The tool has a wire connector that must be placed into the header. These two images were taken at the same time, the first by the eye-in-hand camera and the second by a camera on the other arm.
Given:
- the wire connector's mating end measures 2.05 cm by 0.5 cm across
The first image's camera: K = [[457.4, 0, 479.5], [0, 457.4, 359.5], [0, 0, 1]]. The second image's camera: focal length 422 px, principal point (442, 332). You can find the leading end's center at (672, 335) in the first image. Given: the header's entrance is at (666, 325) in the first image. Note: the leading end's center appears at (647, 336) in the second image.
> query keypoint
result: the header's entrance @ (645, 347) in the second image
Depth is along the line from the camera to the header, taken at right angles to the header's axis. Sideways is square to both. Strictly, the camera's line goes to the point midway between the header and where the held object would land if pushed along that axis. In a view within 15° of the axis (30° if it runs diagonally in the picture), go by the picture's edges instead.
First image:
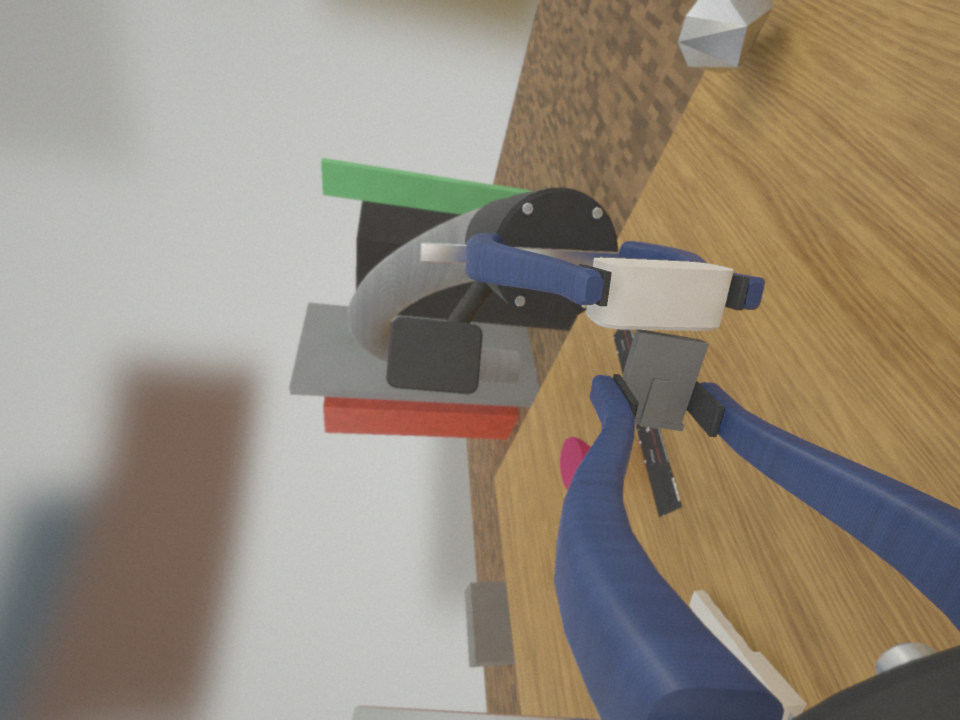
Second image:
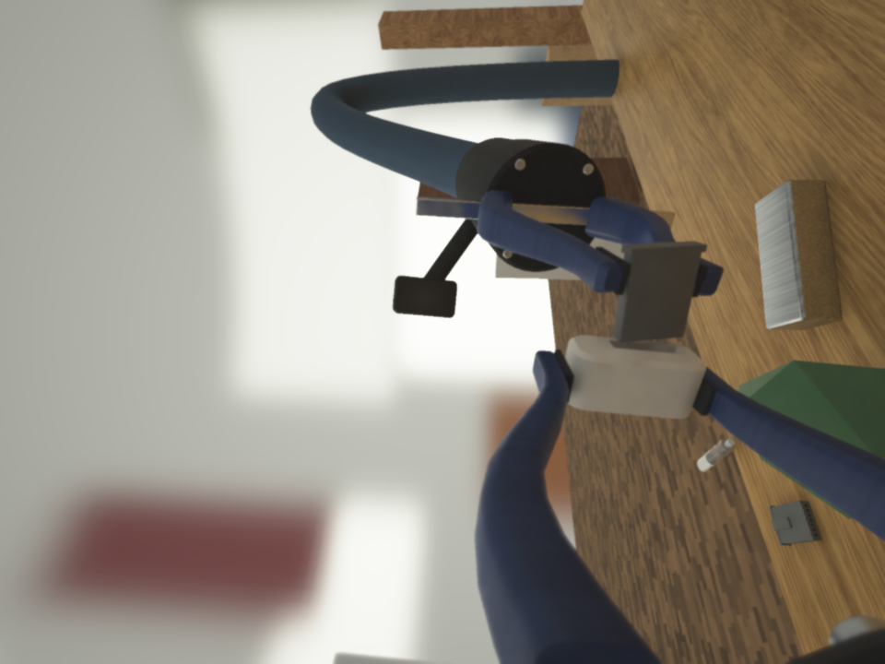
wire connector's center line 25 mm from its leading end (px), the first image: (648, 412)
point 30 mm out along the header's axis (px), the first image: (648, 416)
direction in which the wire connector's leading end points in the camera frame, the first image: [0.17, -0.93, -0.32]
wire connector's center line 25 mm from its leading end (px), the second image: (662, 256)
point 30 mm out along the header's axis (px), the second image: (674, 249)
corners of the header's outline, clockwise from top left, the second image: (608, 340), (676, 346), (684, 354), (614, 347)
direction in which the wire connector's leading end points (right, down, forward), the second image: [0.03, 0.92, 0.40]
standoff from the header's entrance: 2 mm
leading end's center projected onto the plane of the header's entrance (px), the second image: (645, 343)
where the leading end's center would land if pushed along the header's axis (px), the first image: (673, 327)

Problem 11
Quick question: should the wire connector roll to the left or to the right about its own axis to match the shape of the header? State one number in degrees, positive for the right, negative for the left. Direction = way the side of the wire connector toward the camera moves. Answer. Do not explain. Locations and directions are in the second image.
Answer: -9.3

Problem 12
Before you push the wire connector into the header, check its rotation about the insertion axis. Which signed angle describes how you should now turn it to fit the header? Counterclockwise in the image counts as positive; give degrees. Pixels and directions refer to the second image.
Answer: -9.3°

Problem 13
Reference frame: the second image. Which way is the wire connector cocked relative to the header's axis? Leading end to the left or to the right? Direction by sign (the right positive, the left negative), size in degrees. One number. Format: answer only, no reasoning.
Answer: 5.3

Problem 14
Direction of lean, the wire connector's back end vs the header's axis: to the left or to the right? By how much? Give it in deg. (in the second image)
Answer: left, 5.3 deg

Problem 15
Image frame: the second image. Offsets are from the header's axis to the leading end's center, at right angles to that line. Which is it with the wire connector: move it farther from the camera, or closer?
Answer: Move it closer to the camera, 3 mm.

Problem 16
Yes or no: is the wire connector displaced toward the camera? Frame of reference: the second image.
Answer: No
